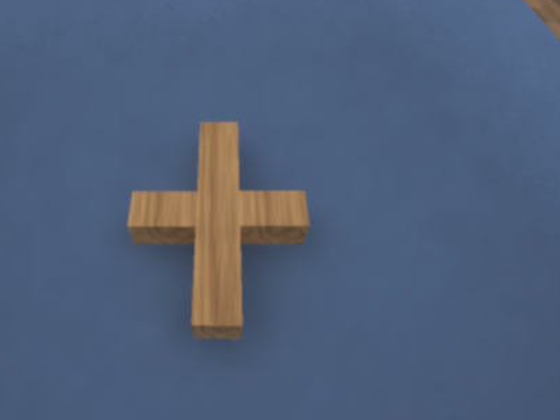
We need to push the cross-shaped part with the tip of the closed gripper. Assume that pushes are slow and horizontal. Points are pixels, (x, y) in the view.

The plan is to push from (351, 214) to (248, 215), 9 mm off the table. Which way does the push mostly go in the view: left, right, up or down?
left

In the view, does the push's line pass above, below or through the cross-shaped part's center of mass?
Through it

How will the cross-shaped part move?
It slides along with almost no turn.
